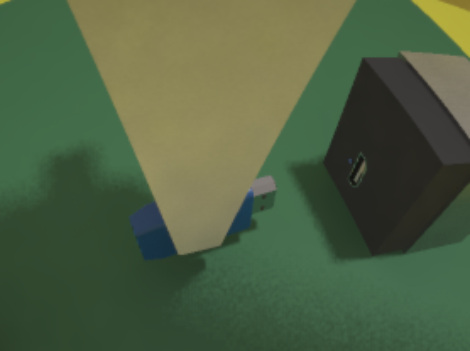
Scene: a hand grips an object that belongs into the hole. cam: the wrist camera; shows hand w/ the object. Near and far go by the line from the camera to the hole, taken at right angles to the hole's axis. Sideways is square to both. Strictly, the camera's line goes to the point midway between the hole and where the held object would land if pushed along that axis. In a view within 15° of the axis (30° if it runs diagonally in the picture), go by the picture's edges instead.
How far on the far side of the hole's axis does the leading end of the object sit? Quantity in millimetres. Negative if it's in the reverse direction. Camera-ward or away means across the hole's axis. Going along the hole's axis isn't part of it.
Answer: +0.4
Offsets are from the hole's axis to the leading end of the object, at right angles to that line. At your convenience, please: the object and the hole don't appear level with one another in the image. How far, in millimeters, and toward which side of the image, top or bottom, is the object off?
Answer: Toward the bottom, 2.0 mm
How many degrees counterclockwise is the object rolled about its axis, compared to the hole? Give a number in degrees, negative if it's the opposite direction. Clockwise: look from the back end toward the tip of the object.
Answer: +1.6
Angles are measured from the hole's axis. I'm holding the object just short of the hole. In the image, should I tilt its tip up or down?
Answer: Down
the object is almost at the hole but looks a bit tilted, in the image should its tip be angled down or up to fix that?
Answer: its tip should be angled down.
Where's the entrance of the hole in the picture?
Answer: [357, 172]
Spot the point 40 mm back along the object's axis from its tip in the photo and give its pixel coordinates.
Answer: [151, 234]
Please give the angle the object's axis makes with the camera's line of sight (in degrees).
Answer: 69.6°
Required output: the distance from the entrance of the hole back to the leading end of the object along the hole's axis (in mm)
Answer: 32.2 mm
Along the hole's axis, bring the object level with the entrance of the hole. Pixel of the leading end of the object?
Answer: [358, 178]
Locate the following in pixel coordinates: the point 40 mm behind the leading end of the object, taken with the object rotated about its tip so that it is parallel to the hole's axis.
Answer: [148, 225]
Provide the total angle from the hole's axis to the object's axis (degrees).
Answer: 4.4°
